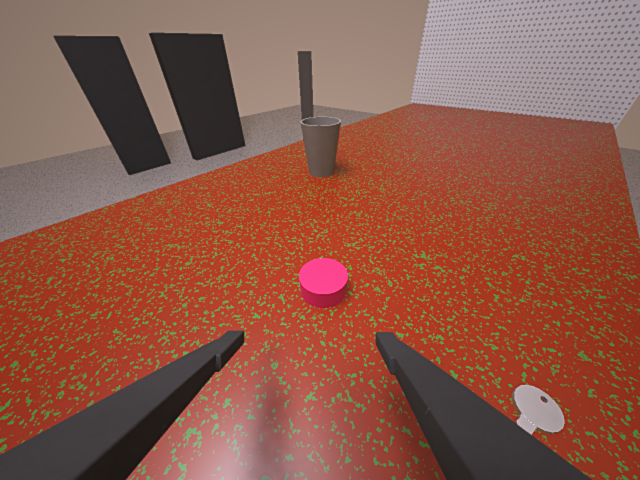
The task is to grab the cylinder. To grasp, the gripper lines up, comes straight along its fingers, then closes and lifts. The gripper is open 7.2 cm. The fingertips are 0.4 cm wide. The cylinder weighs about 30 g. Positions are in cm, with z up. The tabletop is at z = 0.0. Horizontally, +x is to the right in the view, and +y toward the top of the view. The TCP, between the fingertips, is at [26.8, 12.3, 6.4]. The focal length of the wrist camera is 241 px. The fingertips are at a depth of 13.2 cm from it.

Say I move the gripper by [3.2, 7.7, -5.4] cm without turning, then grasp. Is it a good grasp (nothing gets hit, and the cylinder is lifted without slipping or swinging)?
No

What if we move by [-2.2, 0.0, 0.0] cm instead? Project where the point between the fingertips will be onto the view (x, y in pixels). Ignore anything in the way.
[269, 338]

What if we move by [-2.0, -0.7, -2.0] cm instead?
[276, 367]
